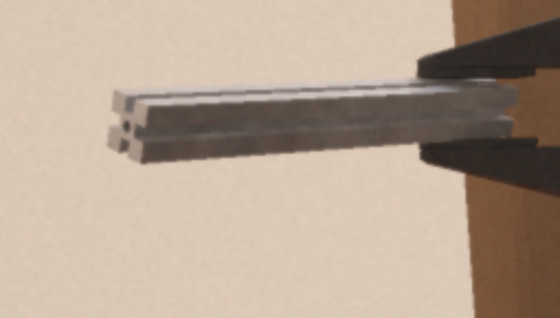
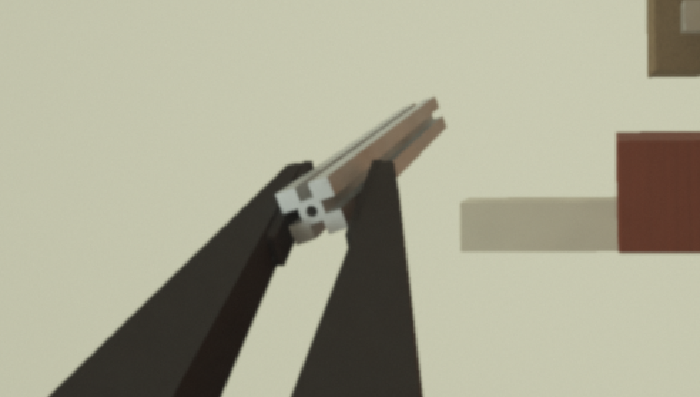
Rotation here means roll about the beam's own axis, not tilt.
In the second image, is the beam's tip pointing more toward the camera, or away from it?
away

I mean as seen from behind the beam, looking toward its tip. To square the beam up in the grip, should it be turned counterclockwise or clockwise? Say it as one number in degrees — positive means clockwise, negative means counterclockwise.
19

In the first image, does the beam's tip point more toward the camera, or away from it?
toward
